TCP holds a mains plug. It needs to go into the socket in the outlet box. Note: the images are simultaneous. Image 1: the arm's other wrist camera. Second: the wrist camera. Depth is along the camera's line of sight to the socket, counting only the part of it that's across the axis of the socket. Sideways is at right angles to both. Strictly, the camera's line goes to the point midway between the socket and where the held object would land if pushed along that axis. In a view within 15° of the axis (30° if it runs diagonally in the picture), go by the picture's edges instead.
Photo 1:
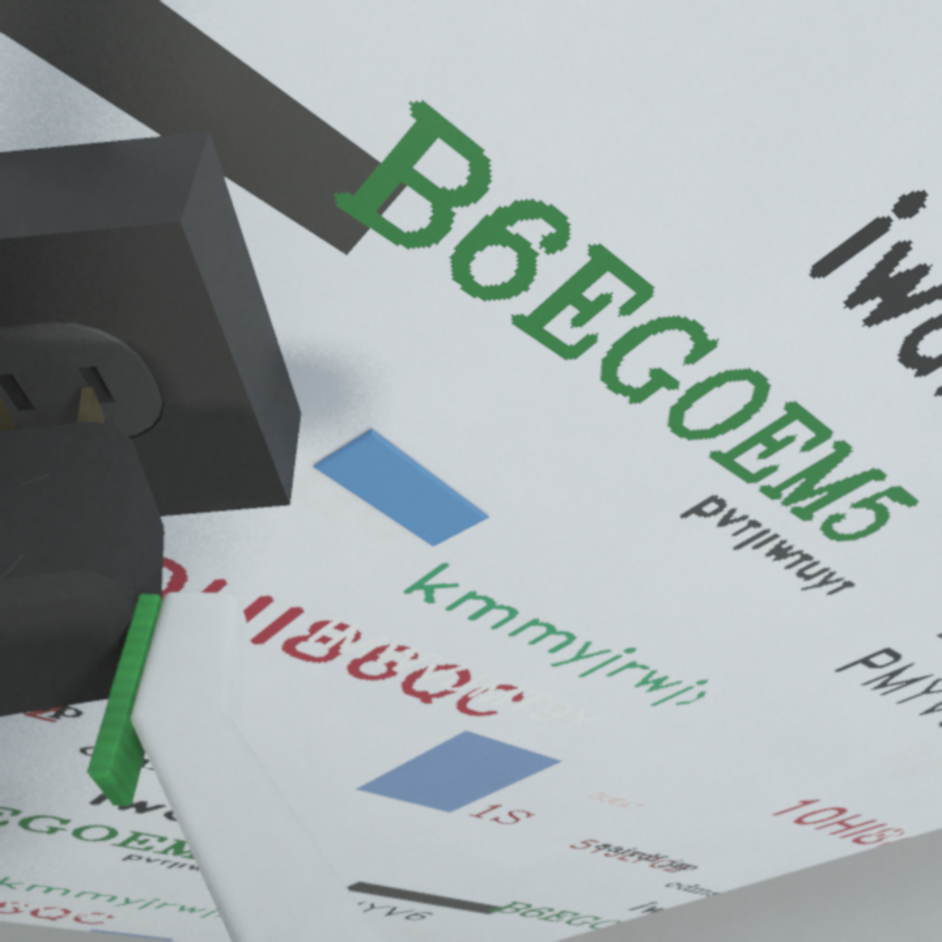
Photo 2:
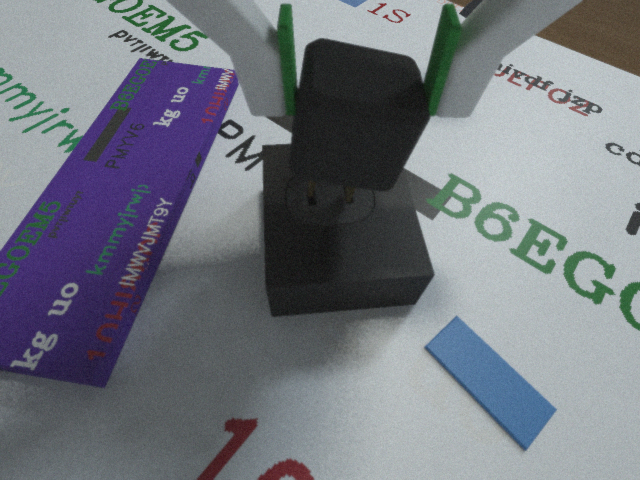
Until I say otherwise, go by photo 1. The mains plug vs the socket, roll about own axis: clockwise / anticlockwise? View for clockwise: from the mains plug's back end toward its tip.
Clockwise

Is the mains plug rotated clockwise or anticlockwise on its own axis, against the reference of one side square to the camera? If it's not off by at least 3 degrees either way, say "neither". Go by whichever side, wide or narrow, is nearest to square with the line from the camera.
Anticlockwise

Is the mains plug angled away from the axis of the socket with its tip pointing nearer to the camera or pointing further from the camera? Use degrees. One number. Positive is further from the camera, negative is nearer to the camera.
6

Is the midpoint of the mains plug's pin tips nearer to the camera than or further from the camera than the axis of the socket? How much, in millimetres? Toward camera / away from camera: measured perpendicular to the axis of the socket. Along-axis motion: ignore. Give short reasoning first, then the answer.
Photo 1: tip at (49, 406), socket at (56, 389)
Photo 2: tip at (328, 192), socket at (330, 195)
Let g be the gap along the axis, d the offset away from photo 1's camera, and s the offset to the right in photo 1
s ≈ 0.0 mm
In photo 1 it looks 2.8 mm out along the axis: 0.74 g + 0.67 d = 2.8
In photo 2 it looks 1.0 mm out along the axis: 0.63 g - 0.69 d - 0.36 s = 1.0
Solving: g = 2.8 mm, d = 1.1 mm
Answer: 1.1 mm further
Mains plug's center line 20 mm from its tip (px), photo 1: (31, 506)
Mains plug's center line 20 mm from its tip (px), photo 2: (343, 148)
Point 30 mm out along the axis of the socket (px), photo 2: (336, 127)
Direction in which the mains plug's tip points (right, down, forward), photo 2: [-0.20, 0.54, 0.82]
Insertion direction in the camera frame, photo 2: [-0.04, 0.54, 0.84]
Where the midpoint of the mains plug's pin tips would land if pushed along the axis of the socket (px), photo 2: (328, 197)
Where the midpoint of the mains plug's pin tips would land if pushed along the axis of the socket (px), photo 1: (54, 393)

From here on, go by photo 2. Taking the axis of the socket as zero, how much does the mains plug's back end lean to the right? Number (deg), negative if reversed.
9

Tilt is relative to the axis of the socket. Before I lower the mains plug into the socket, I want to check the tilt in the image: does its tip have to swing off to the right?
Yes
